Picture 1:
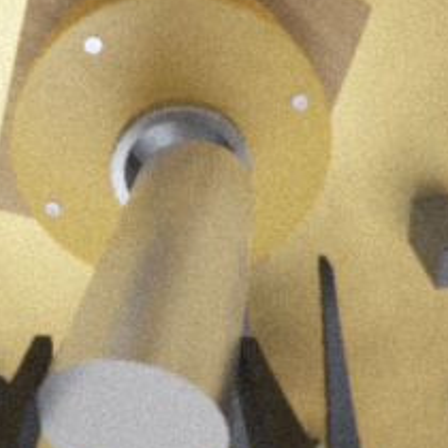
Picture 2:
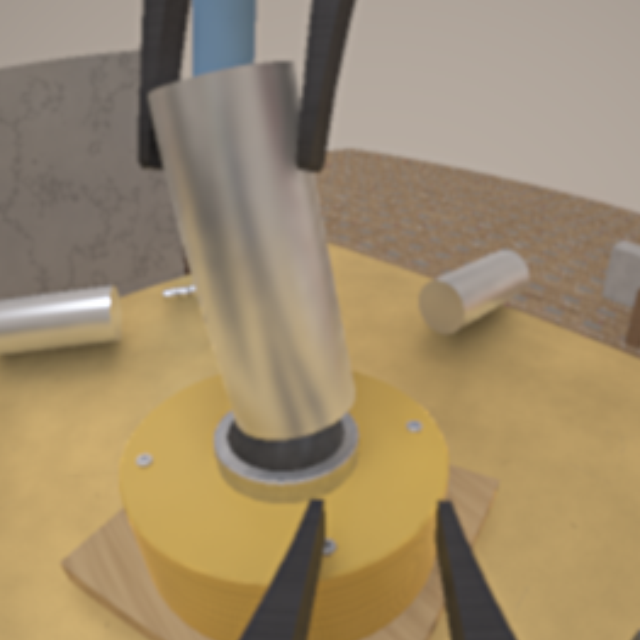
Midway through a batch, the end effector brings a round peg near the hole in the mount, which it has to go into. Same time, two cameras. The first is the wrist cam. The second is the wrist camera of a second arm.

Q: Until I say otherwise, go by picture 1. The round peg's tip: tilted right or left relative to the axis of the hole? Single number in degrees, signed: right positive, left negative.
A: 11
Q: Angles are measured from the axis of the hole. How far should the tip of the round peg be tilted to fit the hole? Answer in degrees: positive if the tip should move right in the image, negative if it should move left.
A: -11°
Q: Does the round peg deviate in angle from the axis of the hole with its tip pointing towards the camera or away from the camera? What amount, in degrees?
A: Away, 2°
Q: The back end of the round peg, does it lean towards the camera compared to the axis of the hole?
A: Yes
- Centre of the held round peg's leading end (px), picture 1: (195, 194)
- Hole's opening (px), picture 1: (181, 174)
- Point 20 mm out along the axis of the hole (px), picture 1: (184, 211)
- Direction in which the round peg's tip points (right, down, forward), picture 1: [0.21, -0.44, 0.88]
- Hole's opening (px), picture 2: (285, 432)
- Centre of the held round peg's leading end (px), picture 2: (294, 402)
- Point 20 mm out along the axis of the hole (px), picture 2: (281, 368)
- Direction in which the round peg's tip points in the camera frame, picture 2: [0.15, 0.88, 0.45]
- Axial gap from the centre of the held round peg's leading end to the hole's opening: 10.6 mm
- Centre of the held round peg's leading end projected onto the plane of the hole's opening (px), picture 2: (296, 435)
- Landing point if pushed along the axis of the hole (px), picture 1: (193, 175)
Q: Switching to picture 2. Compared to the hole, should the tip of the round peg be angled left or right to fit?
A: Left.
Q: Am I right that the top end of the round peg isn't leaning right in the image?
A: Yes
